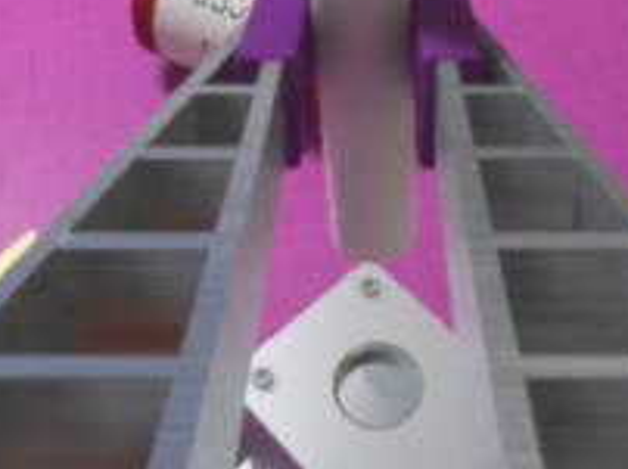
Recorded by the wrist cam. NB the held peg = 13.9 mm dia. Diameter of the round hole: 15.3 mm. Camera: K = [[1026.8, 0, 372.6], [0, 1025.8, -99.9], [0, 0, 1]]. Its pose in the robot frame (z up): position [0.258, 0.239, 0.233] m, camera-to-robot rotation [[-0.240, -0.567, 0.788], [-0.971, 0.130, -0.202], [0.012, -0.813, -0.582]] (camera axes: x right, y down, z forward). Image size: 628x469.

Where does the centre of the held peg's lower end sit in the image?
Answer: [374, 228]
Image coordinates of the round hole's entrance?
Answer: [378, 384]
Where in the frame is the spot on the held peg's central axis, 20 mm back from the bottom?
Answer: [368, 138]
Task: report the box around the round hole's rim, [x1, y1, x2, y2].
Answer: [337, 346, 418, 424]
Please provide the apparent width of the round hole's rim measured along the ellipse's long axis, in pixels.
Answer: 81
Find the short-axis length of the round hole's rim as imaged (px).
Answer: 78
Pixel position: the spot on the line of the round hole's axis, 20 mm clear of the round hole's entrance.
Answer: [379, 322]
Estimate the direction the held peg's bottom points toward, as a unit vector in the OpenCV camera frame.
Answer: [0.04, 0.85, 0.52]
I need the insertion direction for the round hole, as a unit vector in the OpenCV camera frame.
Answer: [-0.01, 0.81, 0.58]
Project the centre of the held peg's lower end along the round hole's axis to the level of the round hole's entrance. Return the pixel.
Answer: [371, 376]
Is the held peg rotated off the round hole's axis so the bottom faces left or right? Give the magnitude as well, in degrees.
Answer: 3° right
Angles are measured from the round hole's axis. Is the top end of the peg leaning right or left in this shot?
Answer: Left.
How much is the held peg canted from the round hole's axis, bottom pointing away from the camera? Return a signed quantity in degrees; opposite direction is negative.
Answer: -4
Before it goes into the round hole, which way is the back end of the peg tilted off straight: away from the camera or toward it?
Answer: The back end is tilted 4° away from the camera.
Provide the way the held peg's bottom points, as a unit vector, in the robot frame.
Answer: [-0.08, -0.04, -1.00]
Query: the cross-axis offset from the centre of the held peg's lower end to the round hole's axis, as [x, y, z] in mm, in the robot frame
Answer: [-1.8, -0.9, 0.0]
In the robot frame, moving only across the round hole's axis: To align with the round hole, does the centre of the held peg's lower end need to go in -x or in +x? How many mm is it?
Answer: 2 mm -x
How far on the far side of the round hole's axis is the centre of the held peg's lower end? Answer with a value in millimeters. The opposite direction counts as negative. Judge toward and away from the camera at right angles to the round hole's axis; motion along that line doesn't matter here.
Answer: +2
